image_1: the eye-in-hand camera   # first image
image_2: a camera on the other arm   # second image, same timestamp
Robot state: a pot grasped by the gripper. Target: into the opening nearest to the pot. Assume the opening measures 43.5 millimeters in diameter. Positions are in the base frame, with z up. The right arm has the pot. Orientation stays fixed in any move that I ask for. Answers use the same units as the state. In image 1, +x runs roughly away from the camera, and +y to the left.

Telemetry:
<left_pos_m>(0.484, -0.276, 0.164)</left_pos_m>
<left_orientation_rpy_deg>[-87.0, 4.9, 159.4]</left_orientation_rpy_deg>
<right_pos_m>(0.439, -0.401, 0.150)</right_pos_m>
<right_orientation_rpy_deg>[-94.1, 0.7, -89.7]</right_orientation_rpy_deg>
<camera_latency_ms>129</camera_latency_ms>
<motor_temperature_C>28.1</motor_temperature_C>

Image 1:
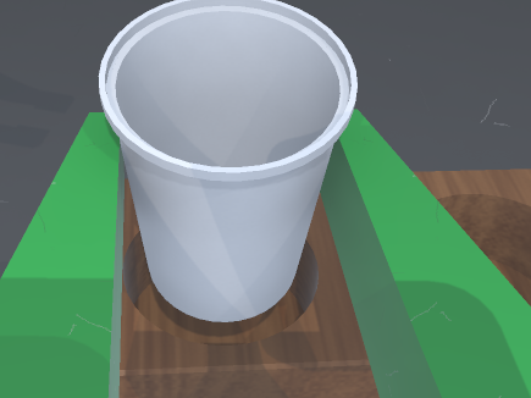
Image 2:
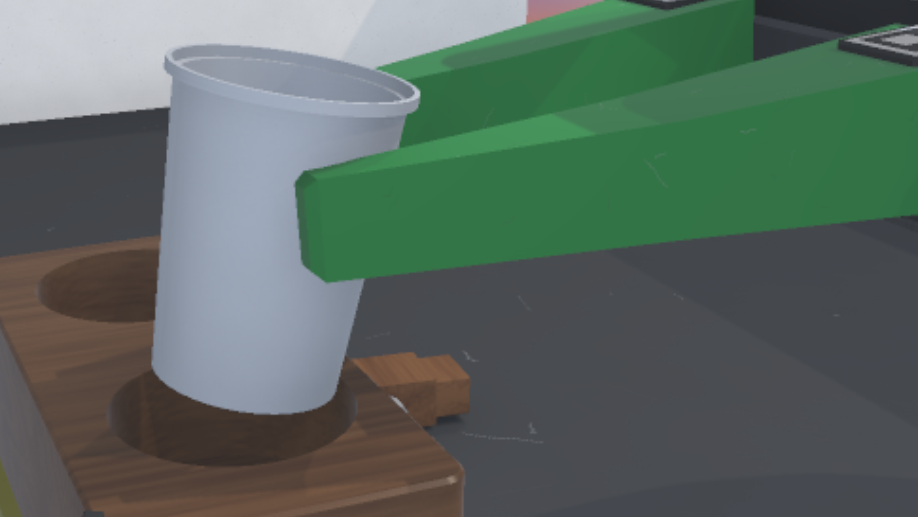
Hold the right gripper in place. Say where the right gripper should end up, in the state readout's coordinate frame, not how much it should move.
(0.439, -0.401, 0.150)
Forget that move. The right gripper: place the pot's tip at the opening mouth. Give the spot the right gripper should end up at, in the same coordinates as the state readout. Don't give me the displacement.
(0.441, -0.401, 0.144)
